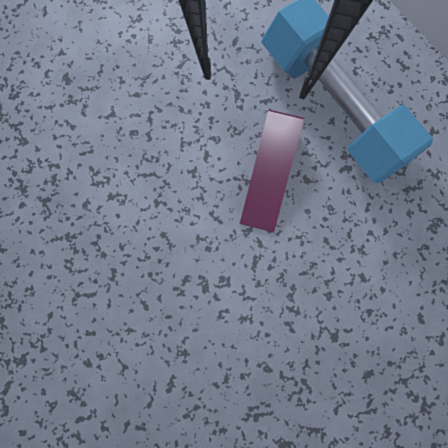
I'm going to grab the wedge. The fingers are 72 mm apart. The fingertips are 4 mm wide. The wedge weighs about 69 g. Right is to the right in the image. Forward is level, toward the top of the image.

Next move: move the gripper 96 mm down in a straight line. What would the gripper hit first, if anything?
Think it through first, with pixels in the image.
Path of the gripper's tip: [254, 87] to [248, 137]
Height above the table: 111 mm to 16 mm
After 84 mm, a finger hits the wedge at [288, 138].
Answer: The wedge
